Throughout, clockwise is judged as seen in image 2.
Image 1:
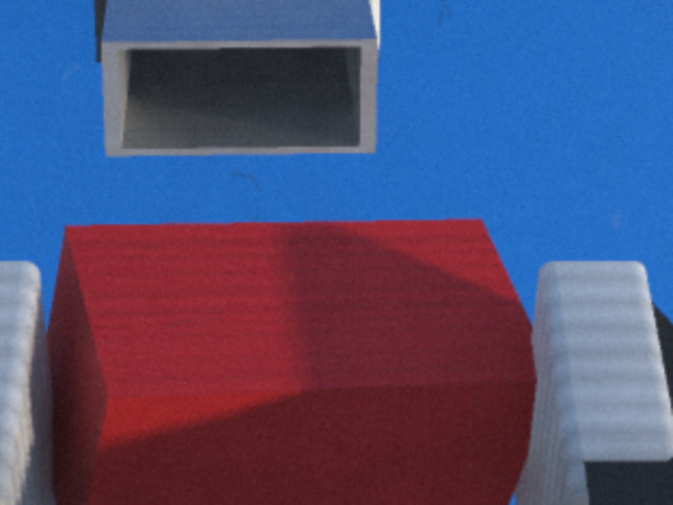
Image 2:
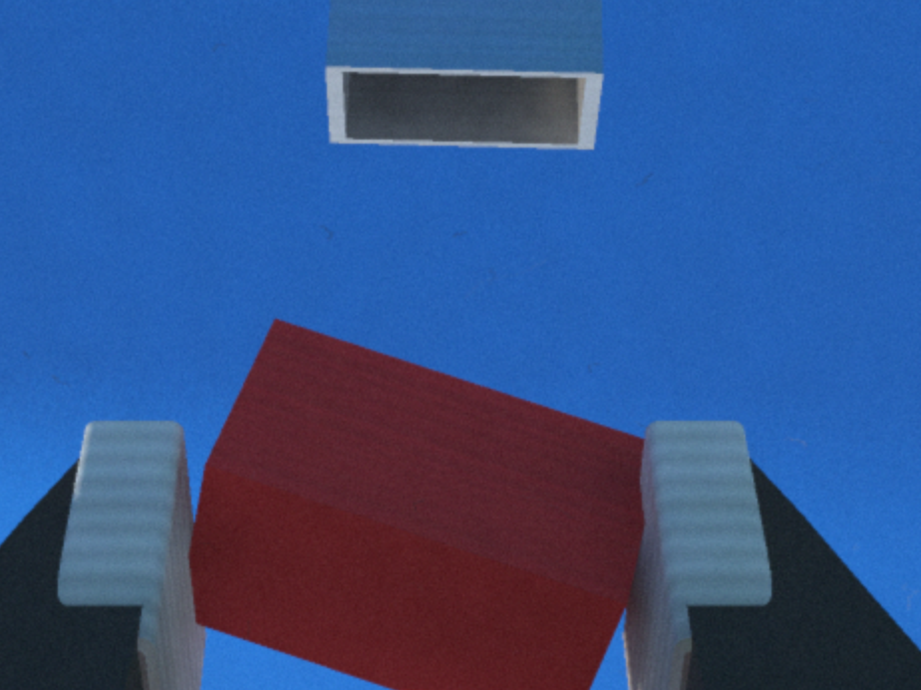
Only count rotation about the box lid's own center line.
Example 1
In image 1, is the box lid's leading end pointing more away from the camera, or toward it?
away

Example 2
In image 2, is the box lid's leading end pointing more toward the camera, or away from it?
away

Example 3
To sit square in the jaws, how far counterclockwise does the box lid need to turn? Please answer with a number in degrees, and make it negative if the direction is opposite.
12

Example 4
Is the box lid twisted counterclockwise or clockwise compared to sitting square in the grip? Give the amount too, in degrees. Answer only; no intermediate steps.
12° clockwise
